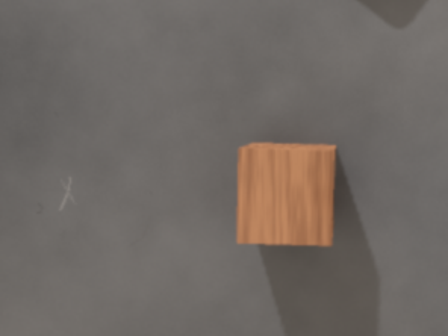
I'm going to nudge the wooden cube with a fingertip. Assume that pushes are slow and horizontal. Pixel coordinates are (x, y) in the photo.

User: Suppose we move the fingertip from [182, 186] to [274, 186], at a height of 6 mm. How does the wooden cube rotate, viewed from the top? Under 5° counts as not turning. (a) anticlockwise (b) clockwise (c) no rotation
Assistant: c

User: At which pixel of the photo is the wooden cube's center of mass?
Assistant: [289, 190]
